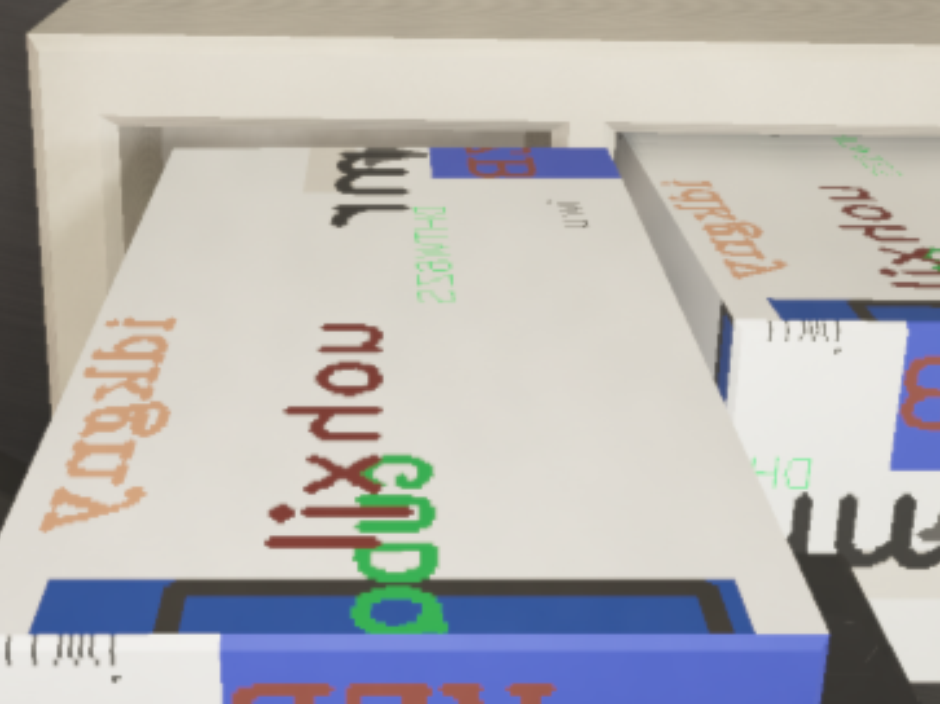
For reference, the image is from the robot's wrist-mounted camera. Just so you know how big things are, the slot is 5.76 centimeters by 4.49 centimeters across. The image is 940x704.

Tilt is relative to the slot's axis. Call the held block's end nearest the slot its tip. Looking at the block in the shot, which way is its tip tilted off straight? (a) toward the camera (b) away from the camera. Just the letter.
a
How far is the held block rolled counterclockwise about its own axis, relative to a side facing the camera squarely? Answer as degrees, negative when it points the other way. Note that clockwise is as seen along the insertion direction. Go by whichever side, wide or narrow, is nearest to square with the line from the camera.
0
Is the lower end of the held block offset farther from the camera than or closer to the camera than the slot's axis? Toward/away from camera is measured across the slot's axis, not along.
closer
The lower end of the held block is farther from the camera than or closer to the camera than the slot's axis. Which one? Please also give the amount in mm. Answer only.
4.7 mm closer
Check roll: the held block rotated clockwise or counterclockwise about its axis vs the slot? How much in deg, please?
1° counterclockwise
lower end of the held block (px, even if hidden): (390, 292)
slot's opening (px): (334, 290)
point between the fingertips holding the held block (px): (391, 628)
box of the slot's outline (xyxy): [114, 130, 553, 440]
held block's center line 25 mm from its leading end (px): (390, 403)
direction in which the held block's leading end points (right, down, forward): [0.00, -0.32, 0.95]
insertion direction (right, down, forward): [0.01, -0.26, 0.97]
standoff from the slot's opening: 9.7 mm
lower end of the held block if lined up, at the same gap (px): (330, 323)
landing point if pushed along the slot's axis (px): (390, 261)
